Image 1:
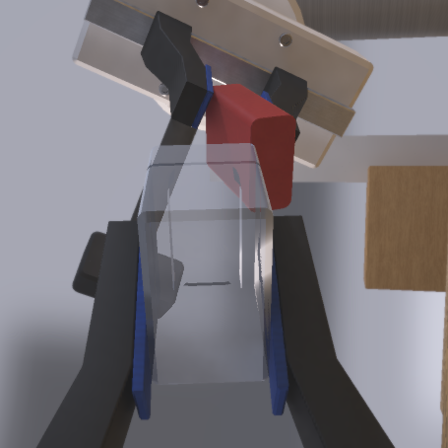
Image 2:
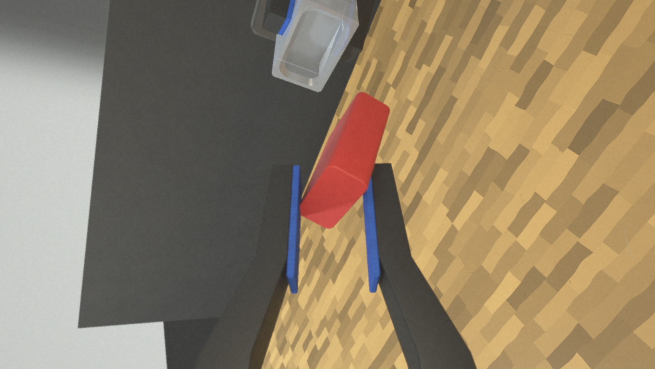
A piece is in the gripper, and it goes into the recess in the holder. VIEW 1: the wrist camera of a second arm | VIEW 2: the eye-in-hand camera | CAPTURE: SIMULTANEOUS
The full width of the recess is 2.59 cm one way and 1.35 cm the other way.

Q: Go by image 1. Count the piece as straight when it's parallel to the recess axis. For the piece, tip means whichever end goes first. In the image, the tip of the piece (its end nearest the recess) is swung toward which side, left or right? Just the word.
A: right

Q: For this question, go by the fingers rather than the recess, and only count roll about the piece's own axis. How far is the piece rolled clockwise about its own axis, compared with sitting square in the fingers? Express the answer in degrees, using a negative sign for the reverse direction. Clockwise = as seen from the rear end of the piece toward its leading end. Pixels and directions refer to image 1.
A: +26

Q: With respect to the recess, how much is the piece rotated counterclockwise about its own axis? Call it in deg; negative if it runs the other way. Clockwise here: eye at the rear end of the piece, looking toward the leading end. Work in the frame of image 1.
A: +1
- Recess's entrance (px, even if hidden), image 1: (205, 222)
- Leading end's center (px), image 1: (272, 165)
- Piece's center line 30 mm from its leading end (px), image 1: (229, 130)
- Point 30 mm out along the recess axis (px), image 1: (203, 168)
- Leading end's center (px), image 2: (357, 125)
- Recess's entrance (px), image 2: (312, 50)
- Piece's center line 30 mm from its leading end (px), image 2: (333, 191)
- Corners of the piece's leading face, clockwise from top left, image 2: (359, 88), (393, 108), (356, 156), (326, 139)
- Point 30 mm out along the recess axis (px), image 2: (311, 109)
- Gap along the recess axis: 29 mm
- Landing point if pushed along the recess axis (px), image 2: (353, 68)
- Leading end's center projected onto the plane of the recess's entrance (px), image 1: (288, 216)
